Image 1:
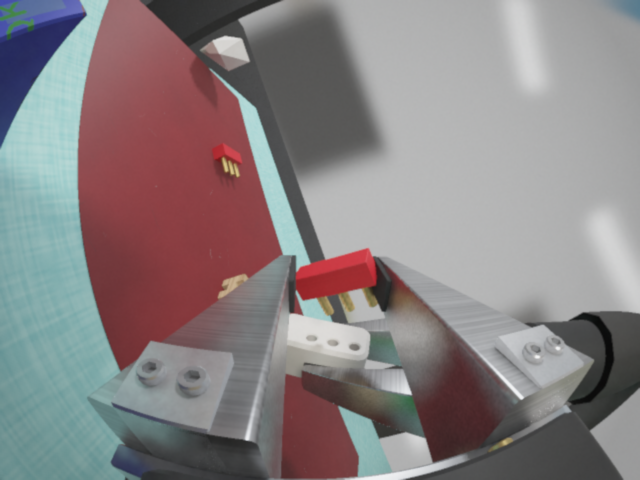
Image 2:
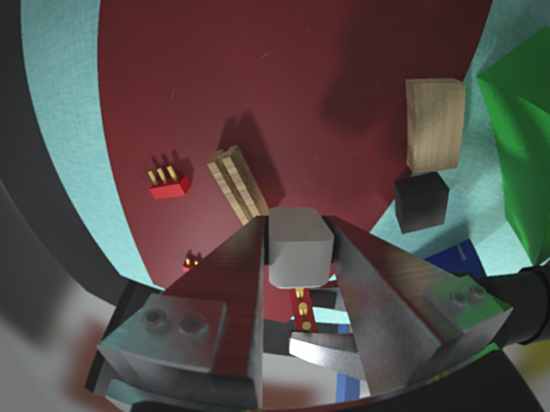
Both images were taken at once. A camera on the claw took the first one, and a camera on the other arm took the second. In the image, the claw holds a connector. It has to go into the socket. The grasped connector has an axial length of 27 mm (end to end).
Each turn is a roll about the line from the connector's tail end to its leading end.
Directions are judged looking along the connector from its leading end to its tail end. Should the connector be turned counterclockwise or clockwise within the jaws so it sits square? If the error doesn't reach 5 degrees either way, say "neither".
Clockwise
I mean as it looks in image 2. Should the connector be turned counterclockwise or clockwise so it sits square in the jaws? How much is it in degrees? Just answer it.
19 degrees clockwise
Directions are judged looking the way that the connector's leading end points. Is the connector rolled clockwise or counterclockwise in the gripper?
Clockwise
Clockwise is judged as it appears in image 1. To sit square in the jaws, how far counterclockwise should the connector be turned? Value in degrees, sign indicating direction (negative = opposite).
19
